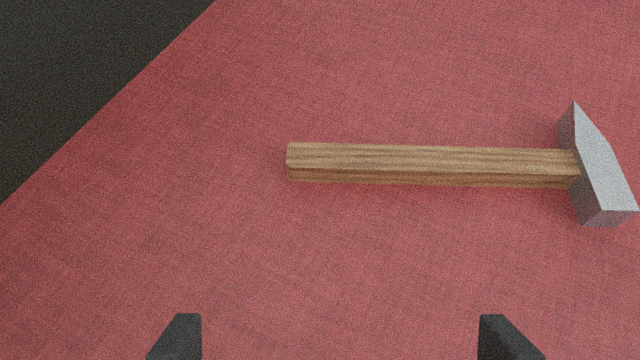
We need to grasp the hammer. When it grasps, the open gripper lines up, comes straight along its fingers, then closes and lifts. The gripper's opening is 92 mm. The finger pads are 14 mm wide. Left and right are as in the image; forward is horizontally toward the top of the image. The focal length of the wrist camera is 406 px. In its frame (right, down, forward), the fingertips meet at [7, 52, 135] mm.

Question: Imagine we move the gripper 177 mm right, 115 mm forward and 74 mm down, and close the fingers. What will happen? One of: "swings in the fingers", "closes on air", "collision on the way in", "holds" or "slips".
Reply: holds
